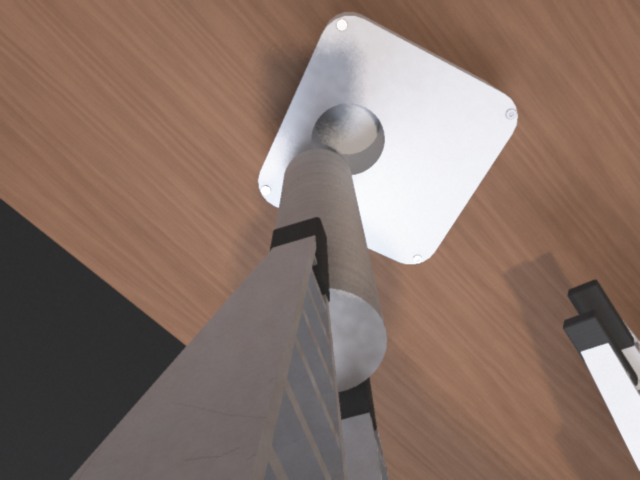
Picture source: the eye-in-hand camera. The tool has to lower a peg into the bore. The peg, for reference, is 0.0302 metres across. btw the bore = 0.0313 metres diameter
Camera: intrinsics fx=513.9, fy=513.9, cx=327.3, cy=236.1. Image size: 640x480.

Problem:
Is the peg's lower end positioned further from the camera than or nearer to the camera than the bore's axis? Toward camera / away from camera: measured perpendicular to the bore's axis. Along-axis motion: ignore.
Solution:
Further

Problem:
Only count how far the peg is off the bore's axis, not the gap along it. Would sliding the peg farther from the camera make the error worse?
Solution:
Yes

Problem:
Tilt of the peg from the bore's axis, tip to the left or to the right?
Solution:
Left

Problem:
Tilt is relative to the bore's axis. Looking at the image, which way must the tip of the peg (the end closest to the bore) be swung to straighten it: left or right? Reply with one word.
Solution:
right

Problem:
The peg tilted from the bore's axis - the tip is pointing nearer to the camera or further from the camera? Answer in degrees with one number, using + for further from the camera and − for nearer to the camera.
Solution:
1.2
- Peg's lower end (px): (317, 182)
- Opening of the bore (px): (348, 140)
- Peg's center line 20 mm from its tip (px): (318, 198)
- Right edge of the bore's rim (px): (384, 143)
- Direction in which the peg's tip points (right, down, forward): [-0.03, -0.42, 0.91]
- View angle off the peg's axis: 19.0°
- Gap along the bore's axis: 2.8 mm
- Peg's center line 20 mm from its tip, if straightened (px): (315, 199)
